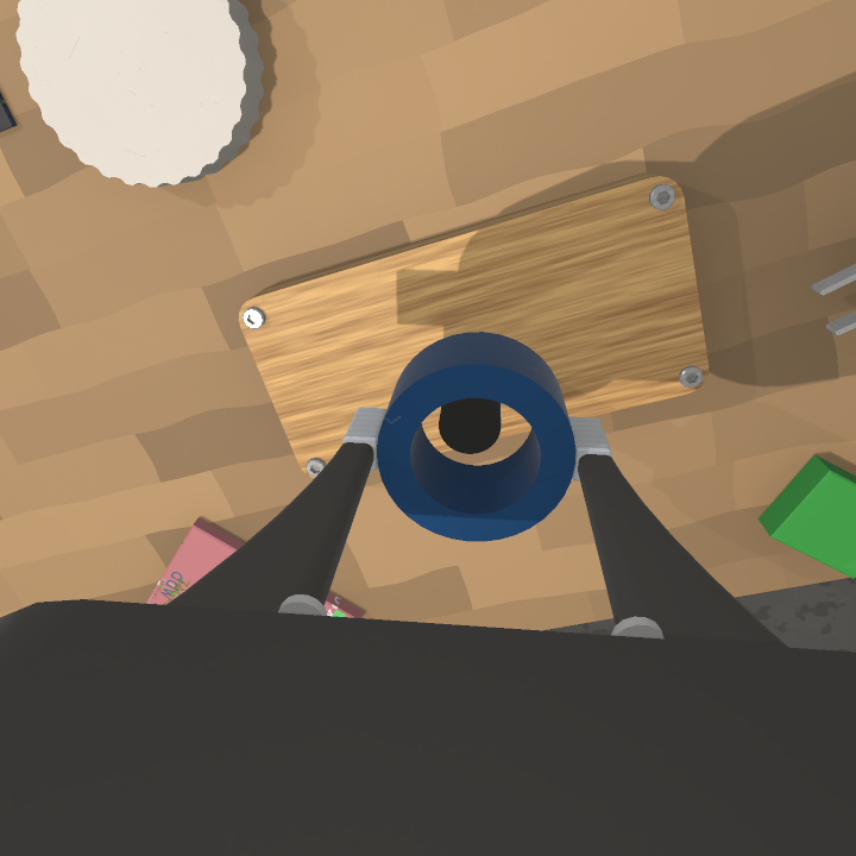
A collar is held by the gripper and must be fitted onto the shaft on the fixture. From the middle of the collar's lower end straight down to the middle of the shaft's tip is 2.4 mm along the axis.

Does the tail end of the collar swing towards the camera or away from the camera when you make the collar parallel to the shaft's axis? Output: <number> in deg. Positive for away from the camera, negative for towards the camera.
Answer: 0

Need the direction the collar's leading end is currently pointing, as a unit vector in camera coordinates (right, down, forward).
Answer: [0.08, -0.41, 0.91]

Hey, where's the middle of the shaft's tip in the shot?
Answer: (469, 426)

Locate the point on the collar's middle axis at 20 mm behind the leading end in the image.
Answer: (475, 454)

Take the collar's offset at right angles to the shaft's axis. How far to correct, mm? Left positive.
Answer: 1.5 mm

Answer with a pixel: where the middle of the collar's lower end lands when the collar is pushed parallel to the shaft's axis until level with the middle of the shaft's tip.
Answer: (477, 410)

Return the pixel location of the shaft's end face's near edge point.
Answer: (471, 397)

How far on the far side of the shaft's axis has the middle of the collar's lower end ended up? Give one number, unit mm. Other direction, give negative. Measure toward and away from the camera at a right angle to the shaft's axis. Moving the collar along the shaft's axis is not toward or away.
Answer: -3.9

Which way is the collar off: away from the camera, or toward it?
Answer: toward

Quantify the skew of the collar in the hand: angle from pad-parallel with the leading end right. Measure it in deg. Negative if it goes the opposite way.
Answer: 0

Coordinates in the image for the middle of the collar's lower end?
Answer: (476, 415)

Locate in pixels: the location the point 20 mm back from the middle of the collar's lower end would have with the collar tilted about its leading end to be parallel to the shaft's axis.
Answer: (474, 454)
